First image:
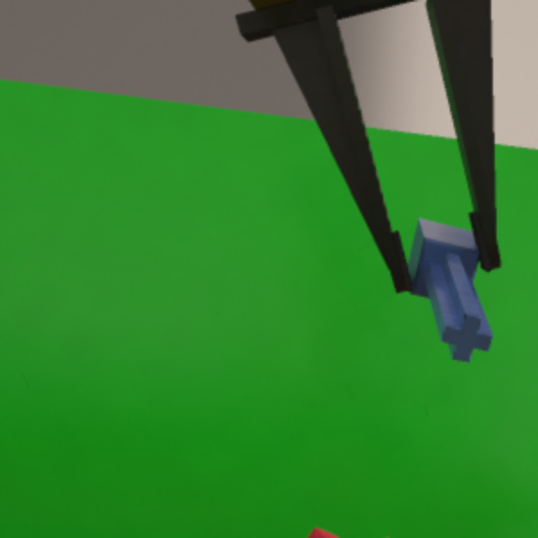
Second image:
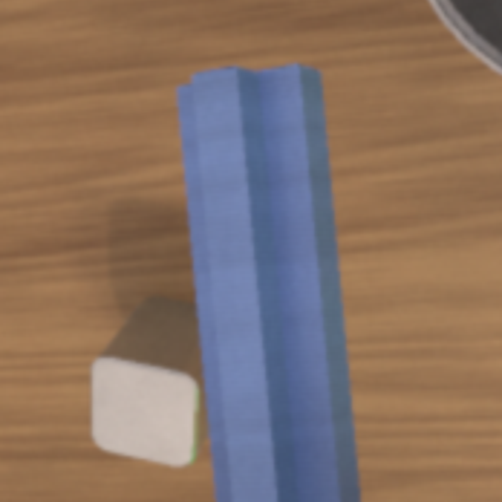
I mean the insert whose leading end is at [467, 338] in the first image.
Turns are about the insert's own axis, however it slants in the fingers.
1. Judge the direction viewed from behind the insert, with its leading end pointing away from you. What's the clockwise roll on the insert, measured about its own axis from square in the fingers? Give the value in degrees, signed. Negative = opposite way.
-28
